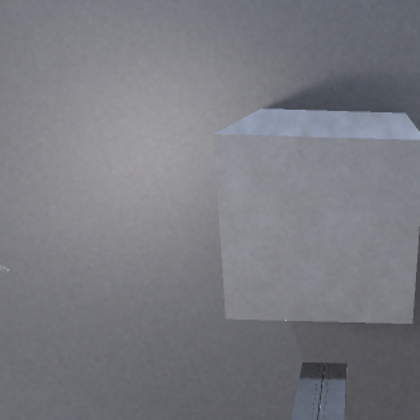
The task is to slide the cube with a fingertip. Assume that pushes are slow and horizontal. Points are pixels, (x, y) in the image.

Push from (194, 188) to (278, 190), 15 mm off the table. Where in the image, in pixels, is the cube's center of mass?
(327, 202)

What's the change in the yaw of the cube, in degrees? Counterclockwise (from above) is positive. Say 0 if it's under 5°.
0
